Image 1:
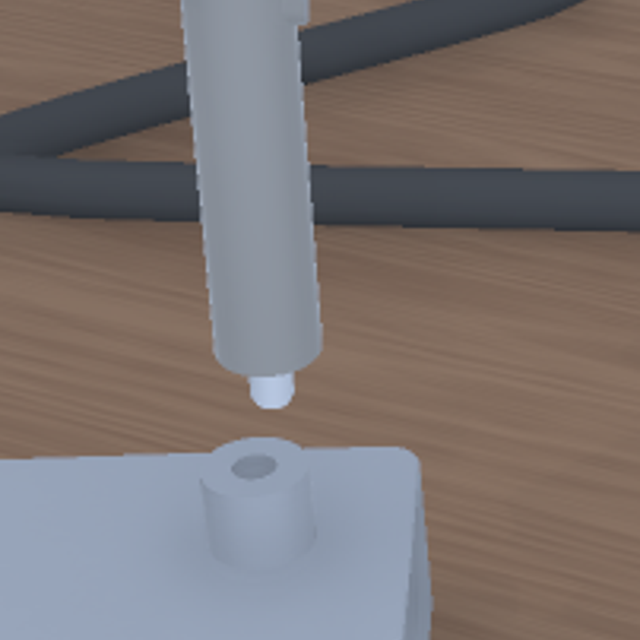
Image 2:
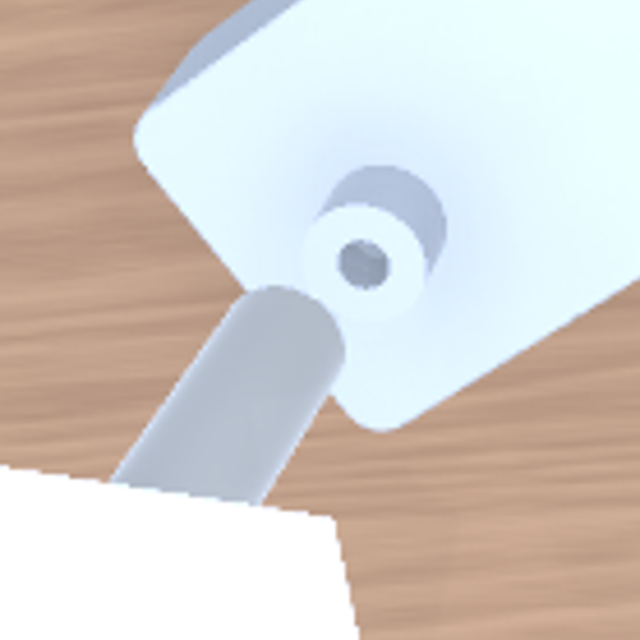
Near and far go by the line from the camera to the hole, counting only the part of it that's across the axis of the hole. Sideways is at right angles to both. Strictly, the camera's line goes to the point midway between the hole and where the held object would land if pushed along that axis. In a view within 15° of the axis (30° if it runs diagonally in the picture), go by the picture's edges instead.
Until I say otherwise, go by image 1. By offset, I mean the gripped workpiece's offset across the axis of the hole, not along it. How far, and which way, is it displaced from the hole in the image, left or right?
2.1 mm right

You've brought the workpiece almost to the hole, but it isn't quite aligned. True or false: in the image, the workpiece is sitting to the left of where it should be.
False

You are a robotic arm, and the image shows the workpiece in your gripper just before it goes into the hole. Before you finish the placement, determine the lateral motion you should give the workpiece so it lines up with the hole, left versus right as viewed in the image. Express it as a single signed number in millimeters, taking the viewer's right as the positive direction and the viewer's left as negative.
-2.1 mm

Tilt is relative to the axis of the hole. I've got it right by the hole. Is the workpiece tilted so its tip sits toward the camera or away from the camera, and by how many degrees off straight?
Tip away from the camera, 2°

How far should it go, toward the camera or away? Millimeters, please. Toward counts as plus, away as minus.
-1.5 mm

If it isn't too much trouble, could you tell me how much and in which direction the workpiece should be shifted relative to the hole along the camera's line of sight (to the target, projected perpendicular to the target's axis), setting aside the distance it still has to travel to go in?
1.5 mm away from the camera
